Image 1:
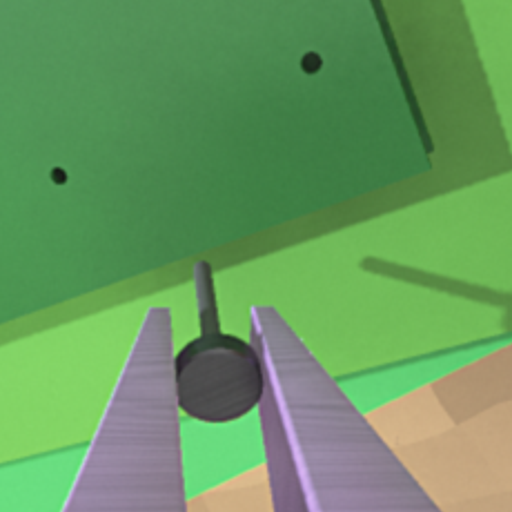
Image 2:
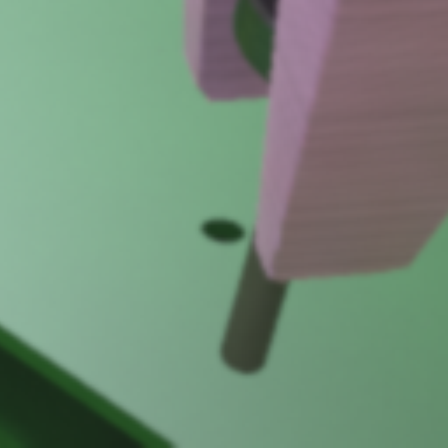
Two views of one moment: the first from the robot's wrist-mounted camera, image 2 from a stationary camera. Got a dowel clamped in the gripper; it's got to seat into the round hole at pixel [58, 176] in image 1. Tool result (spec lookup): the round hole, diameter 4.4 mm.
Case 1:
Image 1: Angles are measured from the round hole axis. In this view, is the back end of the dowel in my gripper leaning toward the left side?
No
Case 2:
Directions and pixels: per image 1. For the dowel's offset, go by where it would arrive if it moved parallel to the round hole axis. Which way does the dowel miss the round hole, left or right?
right
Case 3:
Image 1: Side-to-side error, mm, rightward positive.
38 mm
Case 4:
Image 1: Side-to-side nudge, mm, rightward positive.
-38 mm
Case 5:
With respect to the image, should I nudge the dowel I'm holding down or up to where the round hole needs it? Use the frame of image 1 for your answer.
up
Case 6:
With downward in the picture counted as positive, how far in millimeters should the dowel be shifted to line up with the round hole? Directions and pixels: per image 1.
-12 mm
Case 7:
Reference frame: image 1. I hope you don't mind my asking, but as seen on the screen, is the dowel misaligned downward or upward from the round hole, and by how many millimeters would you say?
Downward, 12 mm
